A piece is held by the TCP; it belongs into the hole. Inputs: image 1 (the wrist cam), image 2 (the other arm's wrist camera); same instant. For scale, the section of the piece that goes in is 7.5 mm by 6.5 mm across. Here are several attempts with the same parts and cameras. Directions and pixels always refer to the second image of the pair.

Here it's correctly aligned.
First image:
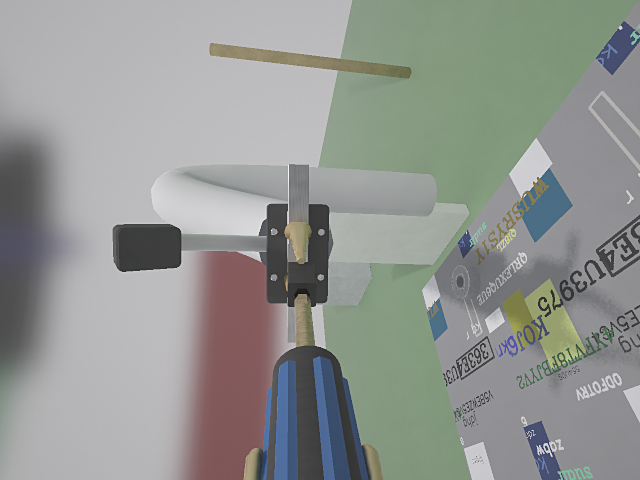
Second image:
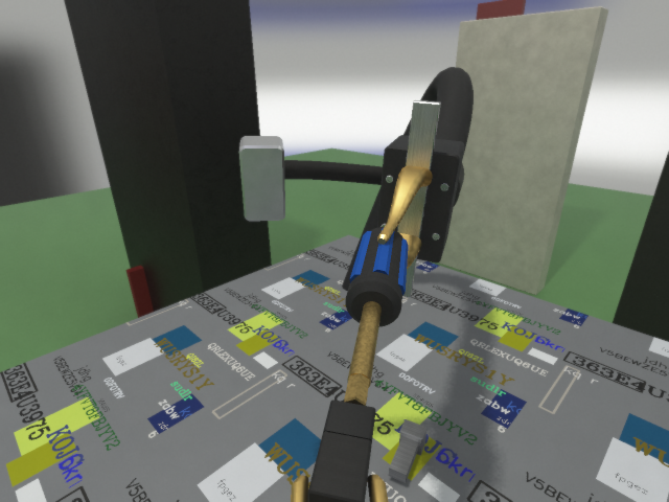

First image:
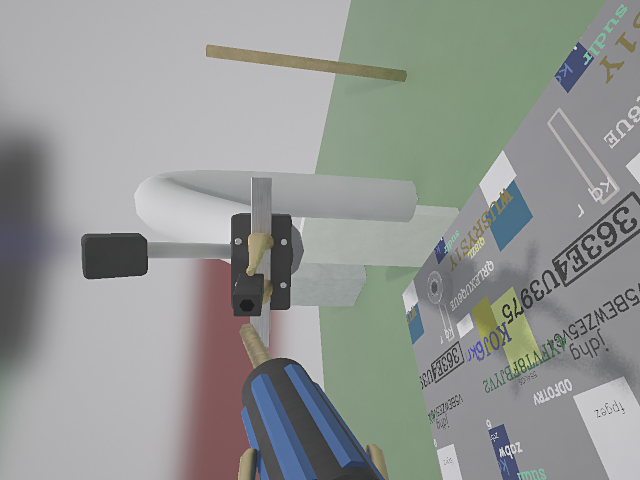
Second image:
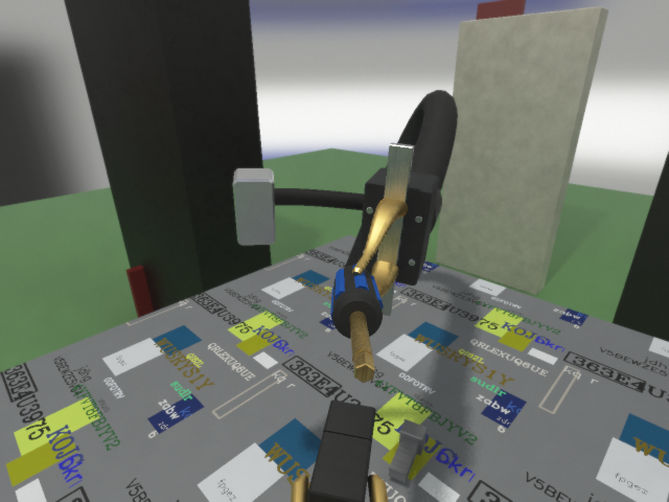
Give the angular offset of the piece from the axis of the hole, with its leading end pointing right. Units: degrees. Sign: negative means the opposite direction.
8.2
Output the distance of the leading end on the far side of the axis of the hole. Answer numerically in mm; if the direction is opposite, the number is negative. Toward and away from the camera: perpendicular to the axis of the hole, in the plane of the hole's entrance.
2.0
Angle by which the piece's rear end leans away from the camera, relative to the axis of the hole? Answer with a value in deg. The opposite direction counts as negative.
17.4
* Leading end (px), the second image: [364, 373]
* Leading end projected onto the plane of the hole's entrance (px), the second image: [355, 426]
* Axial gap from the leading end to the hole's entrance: 20.8 mm

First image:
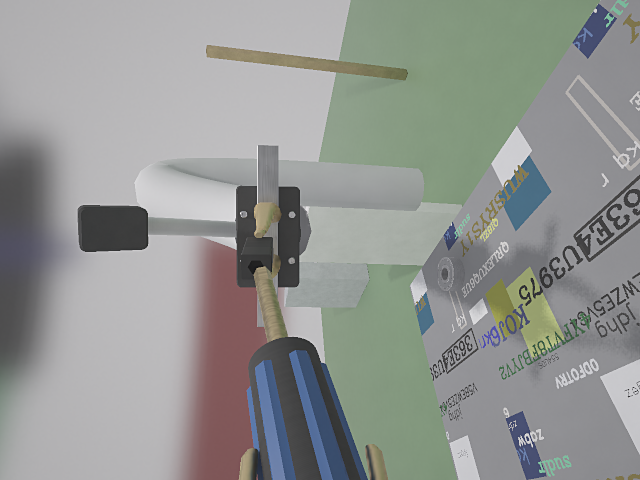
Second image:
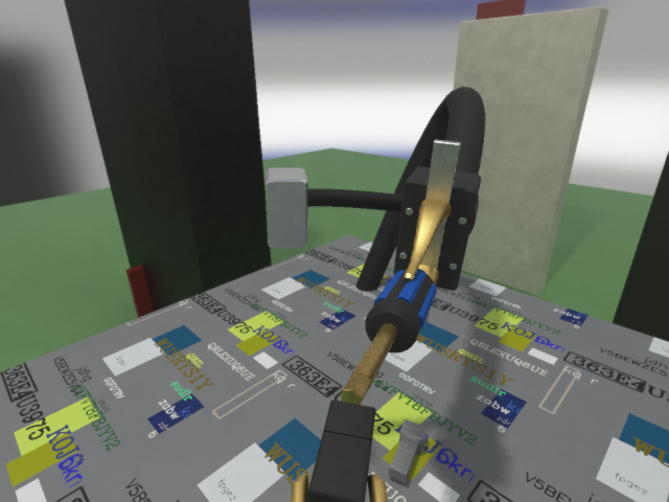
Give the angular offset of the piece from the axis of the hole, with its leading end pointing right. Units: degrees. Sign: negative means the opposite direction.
-12.0
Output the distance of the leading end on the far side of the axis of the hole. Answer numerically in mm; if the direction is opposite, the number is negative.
3.6
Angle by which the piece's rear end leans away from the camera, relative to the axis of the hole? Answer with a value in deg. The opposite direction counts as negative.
10.8
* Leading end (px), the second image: [350, 398]
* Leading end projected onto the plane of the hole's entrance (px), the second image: [345, 427]
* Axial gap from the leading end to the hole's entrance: 10.6 mm

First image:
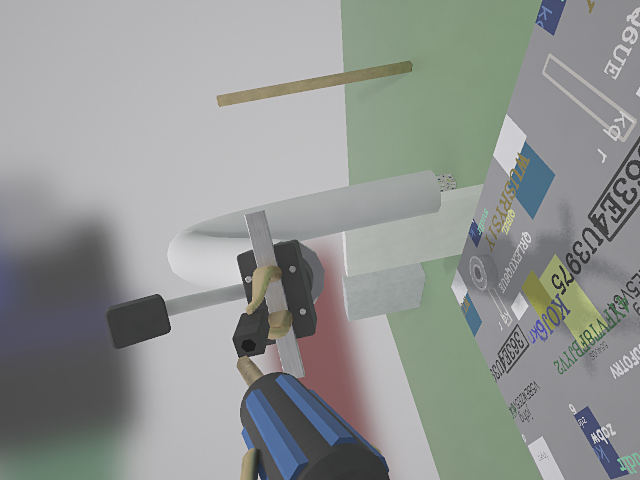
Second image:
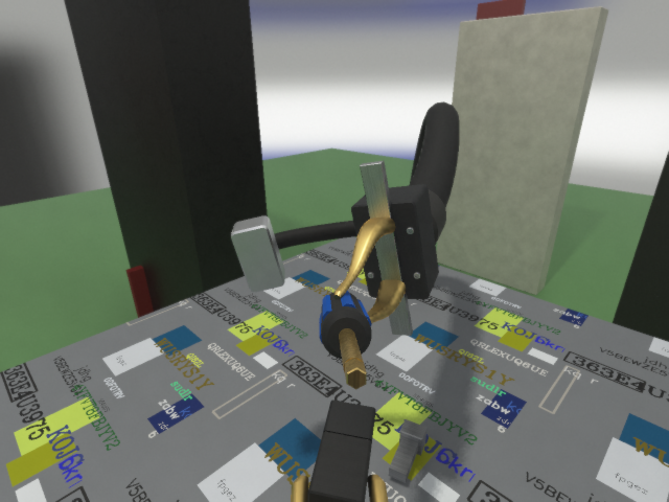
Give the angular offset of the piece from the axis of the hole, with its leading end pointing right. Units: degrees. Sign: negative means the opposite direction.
9.2
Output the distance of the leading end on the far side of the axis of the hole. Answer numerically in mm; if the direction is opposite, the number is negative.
0.9
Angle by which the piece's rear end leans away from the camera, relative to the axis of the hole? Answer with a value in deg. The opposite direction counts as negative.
25.9
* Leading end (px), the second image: [356, 379]
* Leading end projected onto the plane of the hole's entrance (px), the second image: [348, 421]
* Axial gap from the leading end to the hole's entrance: 16.6 mm
